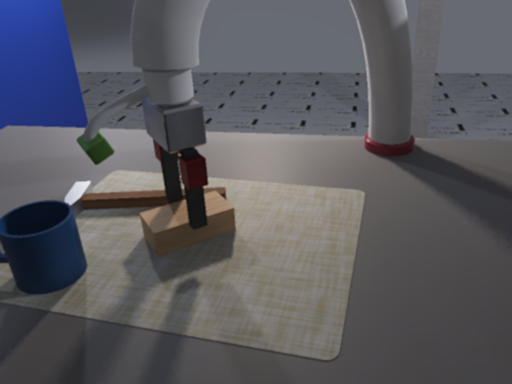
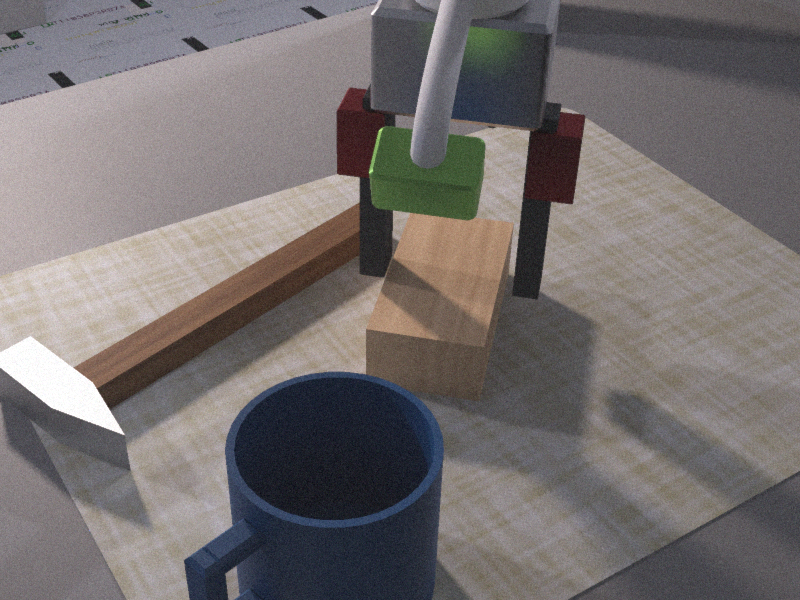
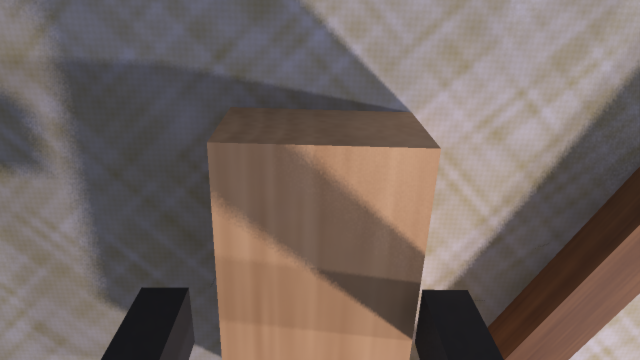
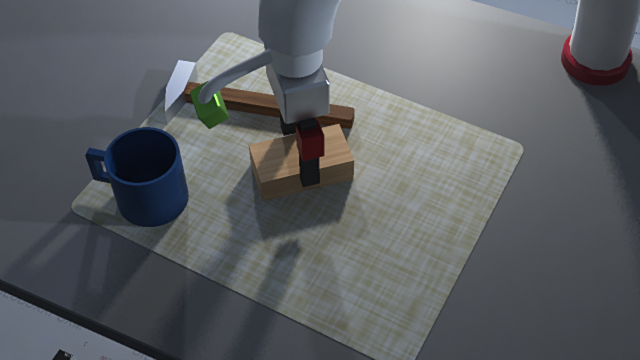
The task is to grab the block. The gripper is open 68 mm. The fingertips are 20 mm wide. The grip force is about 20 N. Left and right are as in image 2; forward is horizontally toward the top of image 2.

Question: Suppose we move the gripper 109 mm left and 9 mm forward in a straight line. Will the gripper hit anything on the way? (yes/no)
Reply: yes
